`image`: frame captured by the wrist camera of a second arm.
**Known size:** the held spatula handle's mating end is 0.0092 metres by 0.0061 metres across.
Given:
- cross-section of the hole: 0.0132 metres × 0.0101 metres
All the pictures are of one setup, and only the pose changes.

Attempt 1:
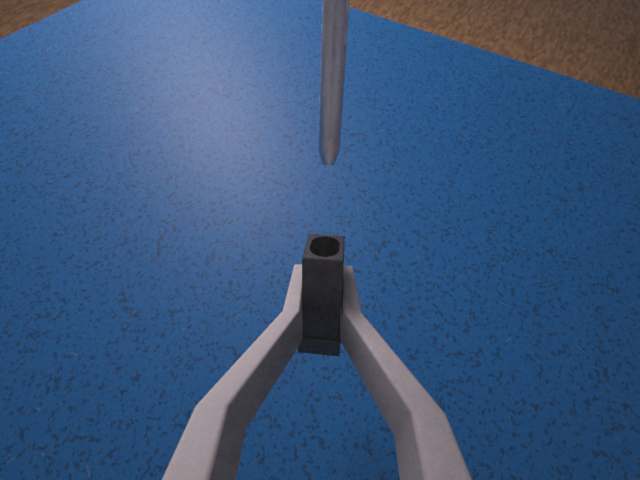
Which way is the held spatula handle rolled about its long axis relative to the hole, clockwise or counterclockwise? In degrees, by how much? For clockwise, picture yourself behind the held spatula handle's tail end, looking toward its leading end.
0 degrees

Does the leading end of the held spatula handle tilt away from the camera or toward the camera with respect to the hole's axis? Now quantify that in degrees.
0 degrees

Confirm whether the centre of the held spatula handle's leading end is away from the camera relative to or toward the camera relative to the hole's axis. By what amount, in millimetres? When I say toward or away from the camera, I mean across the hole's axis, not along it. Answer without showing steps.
Away, 1.9 mm
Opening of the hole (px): (324, 246)
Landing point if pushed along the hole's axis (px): (325, 243)
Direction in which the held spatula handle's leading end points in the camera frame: [-0.03, 0.86, 0.51]

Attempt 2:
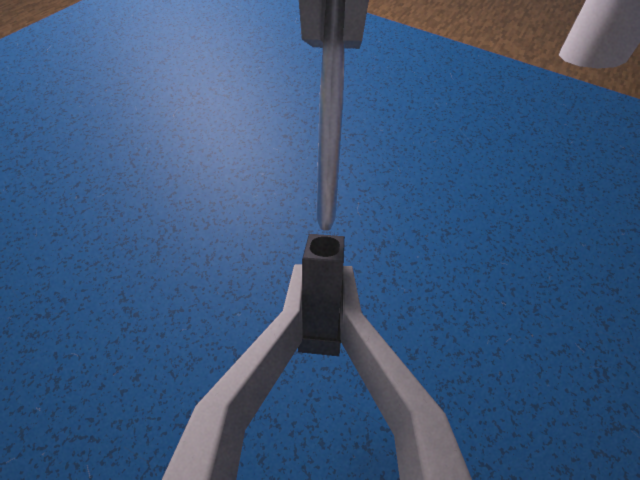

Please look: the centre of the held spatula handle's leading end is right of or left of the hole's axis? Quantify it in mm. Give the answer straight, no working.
0.0 mm

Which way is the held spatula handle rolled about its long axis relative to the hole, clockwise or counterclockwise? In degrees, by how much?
0 degrees

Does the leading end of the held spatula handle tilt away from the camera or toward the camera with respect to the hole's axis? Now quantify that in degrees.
0 degrees

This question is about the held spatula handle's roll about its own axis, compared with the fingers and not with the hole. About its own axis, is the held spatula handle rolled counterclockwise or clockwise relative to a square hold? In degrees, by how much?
0 degrees

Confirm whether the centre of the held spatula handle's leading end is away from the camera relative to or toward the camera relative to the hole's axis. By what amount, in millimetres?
0.0 mm
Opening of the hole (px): (324, 246)
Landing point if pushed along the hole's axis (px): (324, 246)
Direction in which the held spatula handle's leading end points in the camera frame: [-0.03, 0.86, 0.51]

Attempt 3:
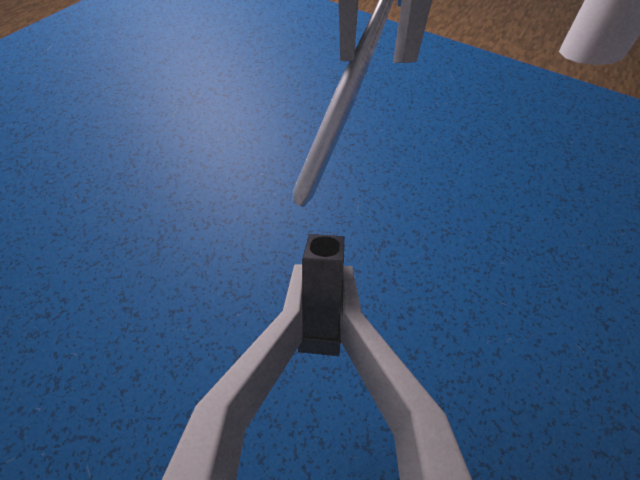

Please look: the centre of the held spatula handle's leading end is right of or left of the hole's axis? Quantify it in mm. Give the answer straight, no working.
Left, 9.3 mm

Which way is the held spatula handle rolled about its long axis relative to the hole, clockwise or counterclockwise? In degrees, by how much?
Clockwise, 17 degrees

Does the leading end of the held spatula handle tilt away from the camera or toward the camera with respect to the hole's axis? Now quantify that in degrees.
Toward, 19 degrees

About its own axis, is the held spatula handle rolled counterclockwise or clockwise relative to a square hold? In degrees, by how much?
Clockwise, 13 degrees

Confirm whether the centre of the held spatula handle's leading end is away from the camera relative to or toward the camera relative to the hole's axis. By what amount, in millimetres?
Away, 7.8 mm
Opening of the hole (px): (324, 246)
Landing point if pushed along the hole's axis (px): (298, 234)
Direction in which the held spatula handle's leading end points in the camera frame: [-0.41, 0.90, 0.17]

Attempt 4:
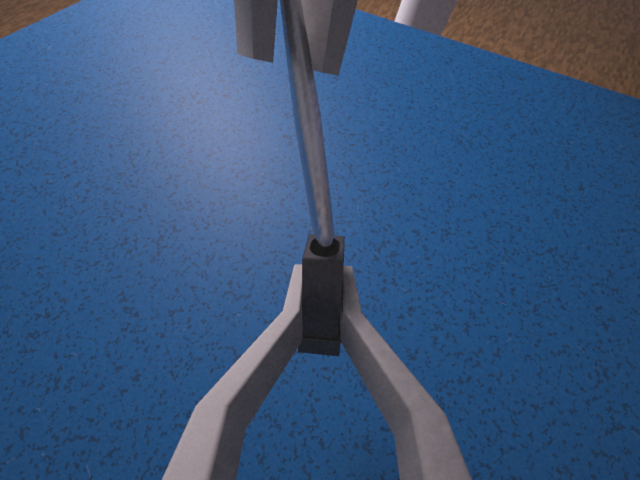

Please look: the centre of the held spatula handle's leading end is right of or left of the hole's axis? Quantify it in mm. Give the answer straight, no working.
Left, 0.1 mm

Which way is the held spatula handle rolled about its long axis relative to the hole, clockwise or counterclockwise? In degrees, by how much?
Counterclockwise, 28 degrees

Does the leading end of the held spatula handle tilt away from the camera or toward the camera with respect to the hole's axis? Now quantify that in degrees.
0 degrees

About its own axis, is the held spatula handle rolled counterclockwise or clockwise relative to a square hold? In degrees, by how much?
Clockwise, 1 degree

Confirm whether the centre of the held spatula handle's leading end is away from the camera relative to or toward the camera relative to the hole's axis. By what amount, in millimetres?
Toward, 2.9 mm
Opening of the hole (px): (324, 246)
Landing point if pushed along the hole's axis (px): (324, 250)
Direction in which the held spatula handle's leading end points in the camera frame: [0.13, 0.86, 0.50]

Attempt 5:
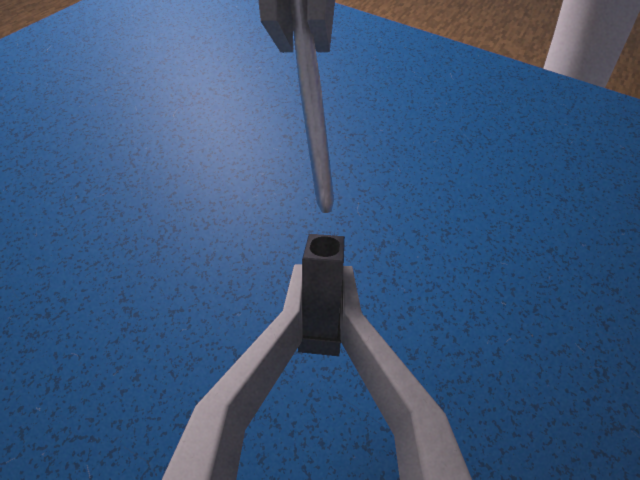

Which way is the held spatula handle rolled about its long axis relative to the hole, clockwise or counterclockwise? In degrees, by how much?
Counterclockwise, 5 degrees

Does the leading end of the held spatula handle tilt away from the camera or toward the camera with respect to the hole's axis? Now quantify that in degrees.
0 degrees

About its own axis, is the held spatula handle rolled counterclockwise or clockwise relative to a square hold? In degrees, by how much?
Counterclockwise, 5 degrees

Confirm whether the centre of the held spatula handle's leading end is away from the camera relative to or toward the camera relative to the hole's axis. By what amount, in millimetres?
Away, 8.1 mm
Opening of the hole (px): (324, 246)
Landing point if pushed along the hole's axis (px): (325, 234)
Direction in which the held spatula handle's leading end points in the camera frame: [0.13, 0.86, 0.49]

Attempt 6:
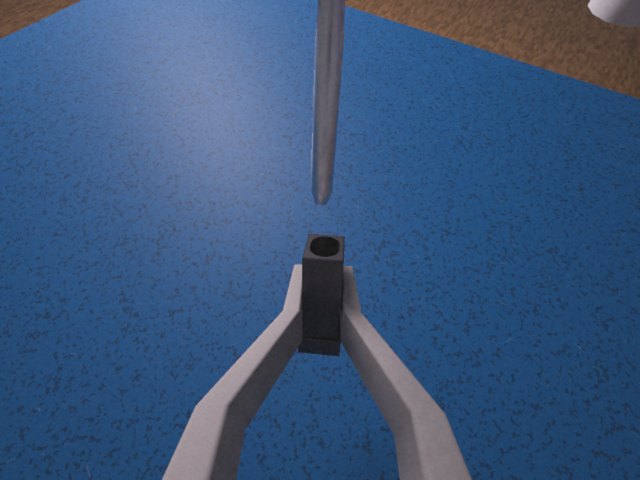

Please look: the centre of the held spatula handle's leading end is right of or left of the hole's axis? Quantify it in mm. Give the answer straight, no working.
Left, 1.9 mm

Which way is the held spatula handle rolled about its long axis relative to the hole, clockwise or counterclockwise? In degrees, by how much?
Counterclockwise, 10 degrees

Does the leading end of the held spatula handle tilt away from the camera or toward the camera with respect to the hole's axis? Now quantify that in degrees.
Away, 2 degrees

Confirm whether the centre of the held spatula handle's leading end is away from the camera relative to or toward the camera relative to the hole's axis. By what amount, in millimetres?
Toward, 3.9 mm
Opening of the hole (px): (324, 246)
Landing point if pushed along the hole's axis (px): (318, 252)
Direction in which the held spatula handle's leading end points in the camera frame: [-0.05, 0.84, 0.54]

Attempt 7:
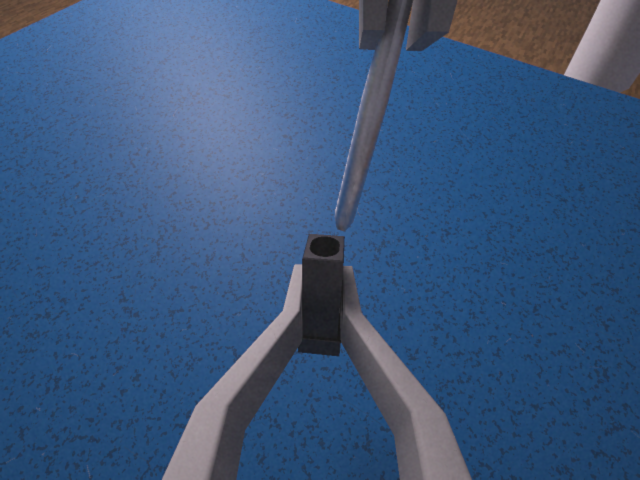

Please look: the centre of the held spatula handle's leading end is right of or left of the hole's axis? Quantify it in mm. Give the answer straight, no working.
Right, 5.2 mm

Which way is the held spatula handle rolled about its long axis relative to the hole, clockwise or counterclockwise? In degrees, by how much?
0 degrees

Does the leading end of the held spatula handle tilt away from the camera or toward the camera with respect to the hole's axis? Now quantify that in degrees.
Away, 9 degrees

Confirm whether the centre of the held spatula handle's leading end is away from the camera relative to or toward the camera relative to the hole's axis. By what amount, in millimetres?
Toward, 0.8 mm
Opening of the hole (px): (324, 246)
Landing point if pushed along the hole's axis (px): (340, 248)
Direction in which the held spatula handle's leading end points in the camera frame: [-0.16, 0.76, 0.64]

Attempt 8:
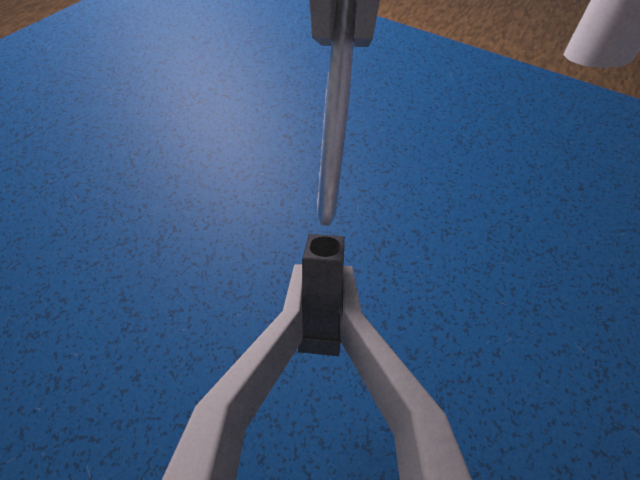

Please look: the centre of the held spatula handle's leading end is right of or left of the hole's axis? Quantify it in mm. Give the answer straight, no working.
Left, 0.2 mm

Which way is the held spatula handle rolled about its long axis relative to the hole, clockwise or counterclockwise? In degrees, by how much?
Counterclockwise, 8 degrees

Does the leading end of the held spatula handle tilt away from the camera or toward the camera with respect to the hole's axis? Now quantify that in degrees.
0 degrees

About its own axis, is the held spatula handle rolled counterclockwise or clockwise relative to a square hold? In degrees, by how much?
Counterclockwise, 9 degrees

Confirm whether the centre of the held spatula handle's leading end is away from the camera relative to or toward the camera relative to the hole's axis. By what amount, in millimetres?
Away, 2.3 mm
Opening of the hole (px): (324, 246)
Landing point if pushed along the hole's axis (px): (324, 242)
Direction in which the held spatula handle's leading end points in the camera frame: [-0.07, 0.85, 0.52]
